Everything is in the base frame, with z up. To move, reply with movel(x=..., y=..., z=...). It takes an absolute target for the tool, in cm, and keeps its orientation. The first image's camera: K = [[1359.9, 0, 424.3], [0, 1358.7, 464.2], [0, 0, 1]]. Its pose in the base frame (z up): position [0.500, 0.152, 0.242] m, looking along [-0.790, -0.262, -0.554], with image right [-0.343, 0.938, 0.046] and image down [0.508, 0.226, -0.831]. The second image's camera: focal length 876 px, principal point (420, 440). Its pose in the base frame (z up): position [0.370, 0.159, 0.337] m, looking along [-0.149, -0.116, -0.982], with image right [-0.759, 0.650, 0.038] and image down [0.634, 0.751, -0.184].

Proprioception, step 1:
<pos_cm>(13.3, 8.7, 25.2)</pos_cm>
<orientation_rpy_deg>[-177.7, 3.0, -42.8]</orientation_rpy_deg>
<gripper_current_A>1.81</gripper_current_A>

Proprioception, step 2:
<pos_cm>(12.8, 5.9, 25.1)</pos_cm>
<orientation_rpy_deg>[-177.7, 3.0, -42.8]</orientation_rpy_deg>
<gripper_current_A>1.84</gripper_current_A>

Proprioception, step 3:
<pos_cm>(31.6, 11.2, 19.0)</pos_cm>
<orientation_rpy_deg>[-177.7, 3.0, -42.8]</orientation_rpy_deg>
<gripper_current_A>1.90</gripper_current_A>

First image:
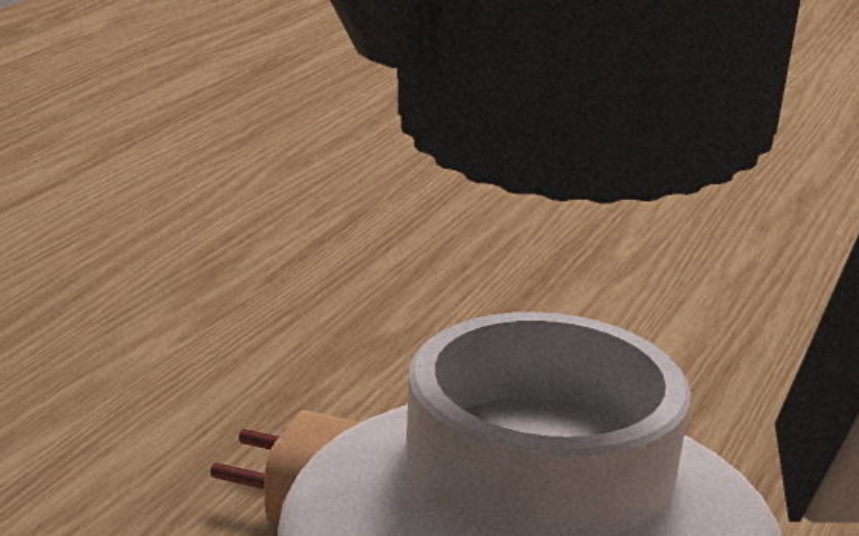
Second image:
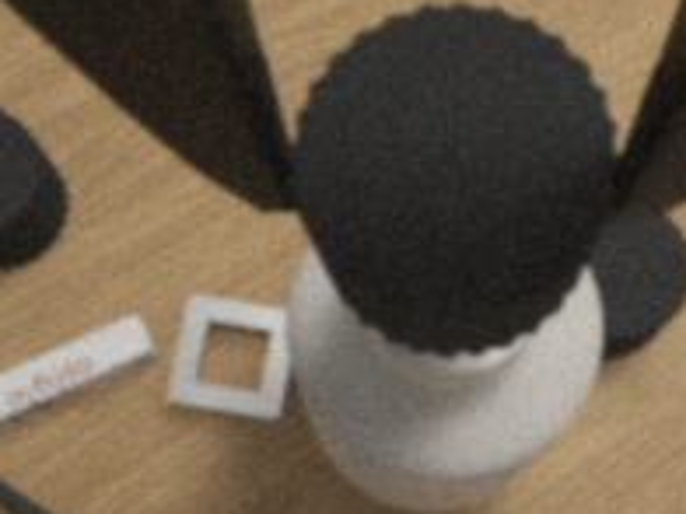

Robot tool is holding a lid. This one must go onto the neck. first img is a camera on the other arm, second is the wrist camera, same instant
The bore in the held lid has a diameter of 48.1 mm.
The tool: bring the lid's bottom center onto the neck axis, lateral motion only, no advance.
movel(x=31.0, y=11.0, z=19.0)
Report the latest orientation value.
[-177.7, 3.0, -42.8]
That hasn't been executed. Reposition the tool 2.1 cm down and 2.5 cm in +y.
movel(x=31.6, y=13.7, z=16.9)
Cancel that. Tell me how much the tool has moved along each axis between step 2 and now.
(18.8, 5.3, -6.1)
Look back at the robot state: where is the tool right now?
(31.6, 11.2, 19.0)
